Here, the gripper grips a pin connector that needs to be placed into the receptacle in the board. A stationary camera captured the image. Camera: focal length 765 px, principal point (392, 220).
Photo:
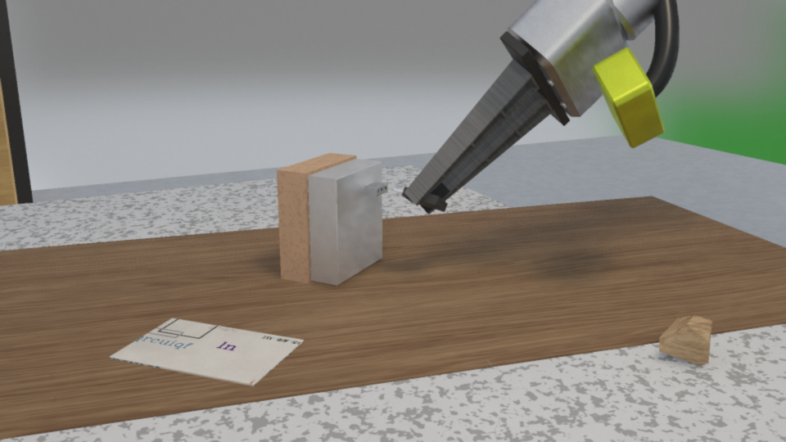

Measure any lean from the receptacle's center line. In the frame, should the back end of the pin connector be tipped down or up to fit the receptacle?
up

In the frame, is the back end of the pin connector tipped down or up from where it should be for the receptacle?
down

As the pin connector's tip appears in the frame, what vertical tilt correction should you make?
Tip tilted down

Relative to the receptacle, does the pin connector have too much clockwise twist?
Yes.

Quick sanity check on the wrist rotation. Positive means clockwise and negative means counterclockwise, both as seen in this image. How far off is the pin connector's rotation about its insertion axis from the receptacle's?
30°
